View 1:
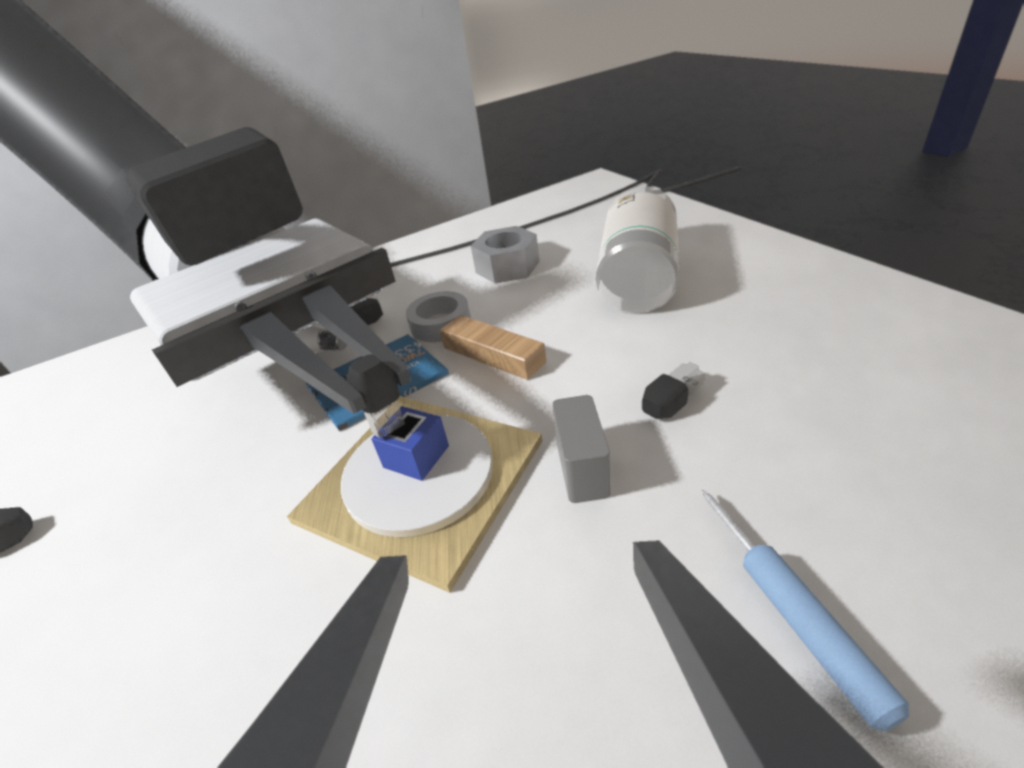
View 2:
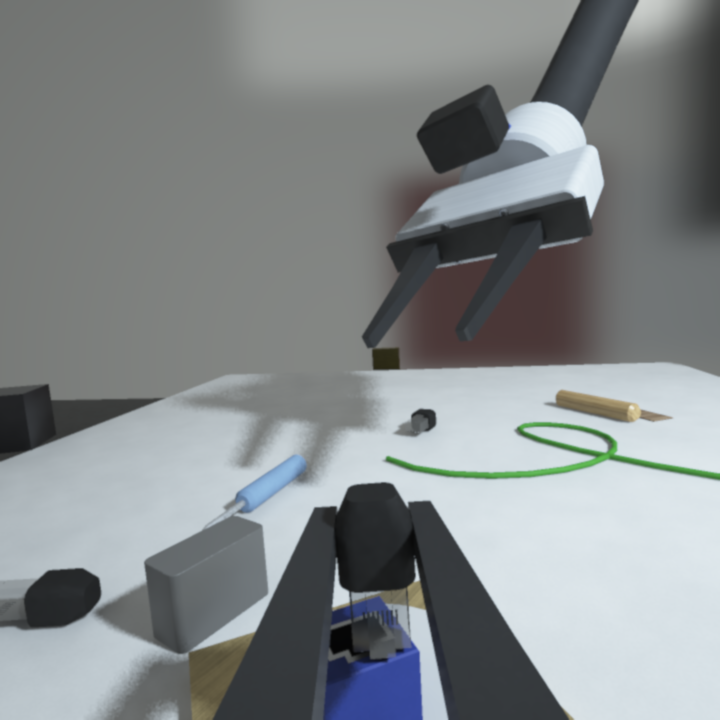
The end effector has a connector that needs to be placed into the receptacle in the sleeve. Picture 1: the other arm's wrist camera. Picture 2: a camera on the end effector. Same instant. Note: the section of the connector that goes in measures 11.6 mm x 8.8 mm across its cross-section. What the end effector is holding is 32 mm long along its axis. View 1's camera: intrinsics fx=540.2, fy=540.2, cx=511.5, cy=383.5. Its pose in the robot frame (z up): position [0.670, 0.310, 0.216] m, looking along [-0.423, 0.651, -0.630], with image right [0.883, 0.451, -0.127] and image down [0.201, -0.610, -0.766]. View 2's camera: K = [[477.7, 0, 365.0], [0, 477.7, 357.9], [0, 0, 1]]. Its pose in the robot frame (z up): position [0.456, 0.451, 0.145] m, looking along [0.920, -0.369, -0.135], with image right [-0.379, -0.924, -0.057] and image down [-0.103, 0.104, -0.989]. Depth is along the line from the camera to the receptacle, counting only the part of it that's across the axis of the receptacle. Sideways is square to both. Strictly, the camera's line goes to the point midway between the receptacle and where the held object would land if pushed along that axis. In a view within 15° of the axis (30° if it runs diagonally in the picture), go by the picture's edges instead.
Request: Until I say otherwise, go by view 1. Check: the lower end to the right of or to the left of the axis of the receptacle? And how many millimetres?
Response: left, 7 mm
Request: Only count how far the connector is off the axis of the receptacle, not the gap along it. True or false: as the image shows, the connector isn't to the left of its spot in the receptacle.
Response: False
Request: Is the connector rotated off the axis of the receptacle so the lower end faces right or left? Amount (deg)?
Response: left, 1°
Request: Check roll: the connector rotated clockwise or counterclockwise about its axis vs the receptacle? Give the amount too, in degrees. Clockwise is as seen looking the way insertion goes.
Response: clockwise, 22°
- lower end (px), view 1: (388, 427)
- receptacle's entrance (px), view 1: (406, 426)
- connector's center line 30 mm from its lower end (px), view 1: (366, 368)
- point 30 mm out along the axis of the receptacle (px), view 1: (385, 367)
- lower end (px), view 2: (381, 638)
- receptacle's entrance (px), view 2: (354, 634)
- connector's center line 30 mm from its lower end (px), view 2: (371, 502)
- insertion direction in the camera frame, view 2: [0.06, 0.99, 0.13]
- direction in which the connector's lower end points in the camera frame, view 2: [0.07, 0.99, 0.14]
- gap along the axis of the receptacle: 1 mm
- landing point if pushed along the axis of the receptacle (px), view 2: (382, 644)
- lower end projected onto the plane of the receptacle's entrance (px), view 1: (389, 430)
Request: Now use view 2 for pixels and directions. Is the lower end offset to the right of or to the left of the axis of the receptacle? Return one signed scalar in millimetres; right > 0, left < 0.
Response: 6
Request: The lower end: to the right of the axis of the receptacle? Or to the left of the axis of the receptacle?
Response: right
